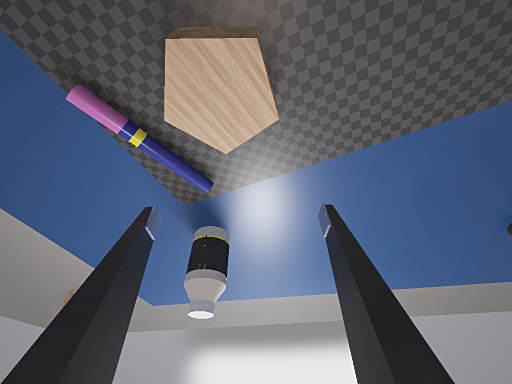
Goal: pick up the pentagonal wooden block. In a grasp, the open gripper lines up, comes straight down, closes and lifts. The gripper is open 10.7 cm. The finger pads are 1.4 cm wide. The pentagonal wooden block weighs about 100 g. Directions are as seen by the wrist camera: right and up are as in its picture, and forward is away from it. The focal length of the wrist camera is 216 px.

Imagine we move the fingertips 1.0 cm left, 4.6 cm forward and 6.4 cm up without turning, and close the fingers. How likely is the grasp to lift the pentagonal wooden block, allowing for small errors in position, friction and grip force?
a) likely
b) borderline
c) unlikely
c
